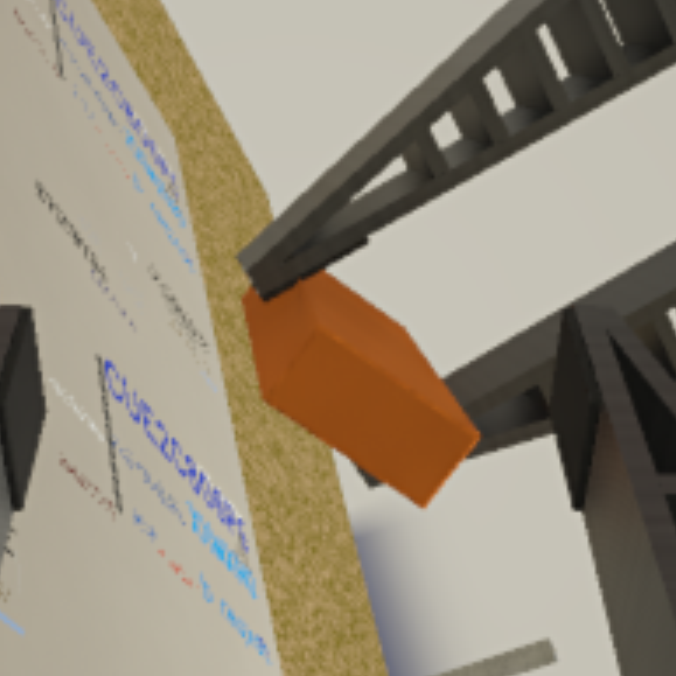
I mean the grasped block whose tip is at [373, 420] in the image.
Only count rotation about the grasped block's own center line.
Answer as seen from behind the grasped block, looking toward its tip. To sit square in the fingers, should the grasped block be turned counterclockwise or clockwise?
Counterclockwise

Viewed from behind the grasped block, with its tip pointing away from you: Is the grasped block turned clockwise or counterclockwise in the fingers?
Clockwise
